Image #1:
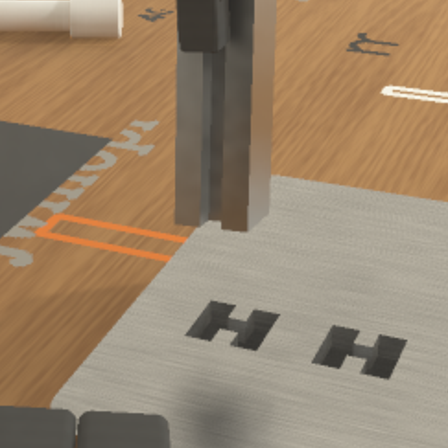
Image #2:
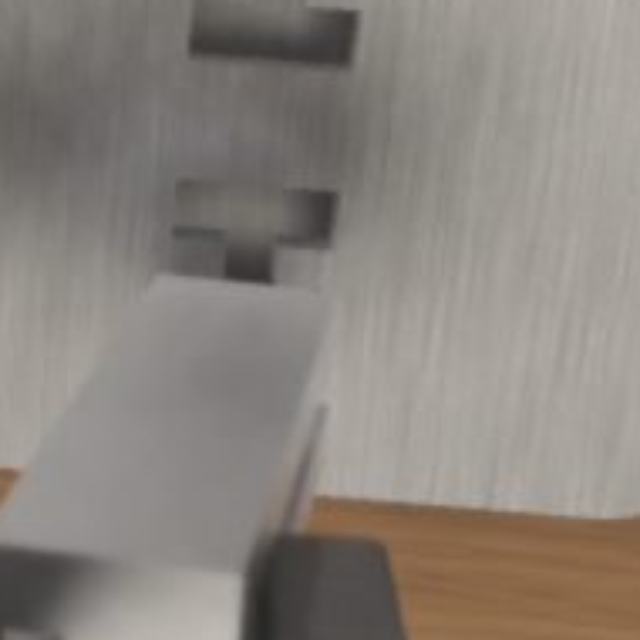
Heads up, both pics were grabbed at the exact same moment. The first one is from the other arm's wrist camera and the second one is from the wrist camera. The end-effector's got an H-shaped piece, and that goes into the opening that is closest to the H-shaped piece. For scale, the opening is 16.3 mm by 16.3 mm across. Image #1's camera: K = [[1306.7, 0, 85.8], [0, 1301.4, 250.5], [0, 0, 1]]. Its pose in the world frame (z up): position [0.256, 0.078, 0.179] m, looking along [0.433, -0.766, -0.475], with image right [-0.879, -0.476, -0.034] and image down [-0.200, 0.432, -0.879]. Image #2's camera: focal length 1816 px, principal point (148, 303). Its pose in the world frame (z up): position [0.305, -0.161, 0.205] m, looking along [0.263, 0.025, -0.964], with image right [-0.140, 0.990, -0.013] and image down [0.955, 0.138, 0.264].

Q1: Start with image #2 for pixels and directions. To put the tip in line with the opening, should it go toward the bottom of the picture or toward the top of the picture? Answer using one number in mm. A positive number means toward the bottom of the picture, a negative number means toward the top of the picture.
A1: -3
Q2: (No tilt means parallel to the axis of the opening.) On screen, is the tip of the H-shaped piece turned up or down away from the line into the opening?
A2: up
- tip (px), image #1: (222, 218)
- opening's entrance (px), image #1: (232, 324)
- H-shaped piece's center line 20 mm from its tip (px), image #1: (224, 125)
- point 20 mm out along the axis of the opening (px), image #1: (234, 244)
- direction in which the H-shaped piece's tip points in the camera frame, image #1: [0.01, 0.95, 0.30]
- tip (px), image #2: (241, 369)
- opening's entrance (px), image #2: (250, 264)
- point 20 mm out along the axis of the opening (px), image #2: (259, 319)
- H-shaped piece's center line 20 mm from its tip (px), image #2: (202, 455)
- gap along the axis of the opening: 25 mm
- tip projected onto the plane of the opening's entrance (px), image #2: (232, 295)
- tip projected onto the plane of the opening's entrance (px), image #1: (220, 318)
